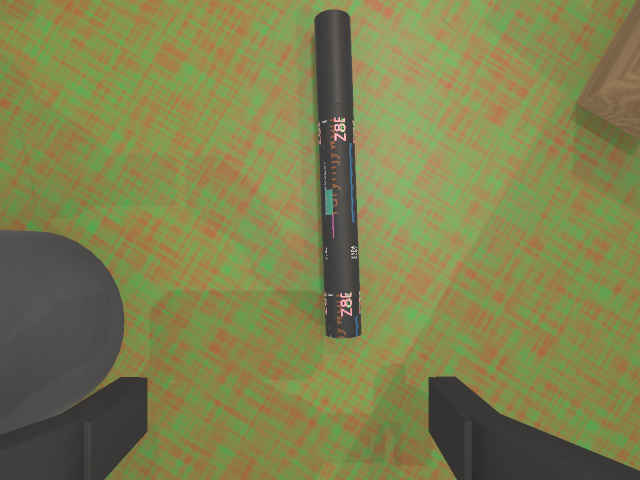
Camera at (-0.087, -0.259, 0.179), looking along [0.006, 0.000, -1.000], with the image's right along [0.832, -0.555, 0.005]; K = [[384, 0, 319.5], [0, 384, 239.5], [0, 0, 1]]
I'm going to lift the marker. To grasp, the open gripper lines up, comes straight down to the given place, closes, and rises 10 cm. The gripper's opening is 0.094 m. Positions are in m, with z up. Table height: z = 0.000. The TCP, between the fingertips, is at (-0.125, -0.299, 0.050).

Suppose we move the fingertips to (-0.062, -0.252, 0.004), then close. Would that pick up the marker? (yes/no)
yes

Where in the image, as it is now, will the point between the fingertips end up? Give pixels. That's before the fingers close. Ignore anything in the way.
(354, 196)

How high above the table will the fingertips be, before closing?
0.004 m

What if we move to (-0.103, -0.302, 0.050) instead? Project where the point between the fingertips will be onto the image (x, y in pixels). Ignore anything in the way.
(349, 373)

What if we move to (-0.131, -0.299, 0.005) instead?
(286, 368)

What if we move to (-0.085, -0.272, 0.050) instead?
(341, 270)

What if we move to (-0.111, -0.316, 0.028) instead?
(346, 395)

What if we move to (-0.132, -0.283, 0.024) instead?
(257, 353)

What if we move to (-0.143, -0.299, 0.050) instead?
(244, 433)
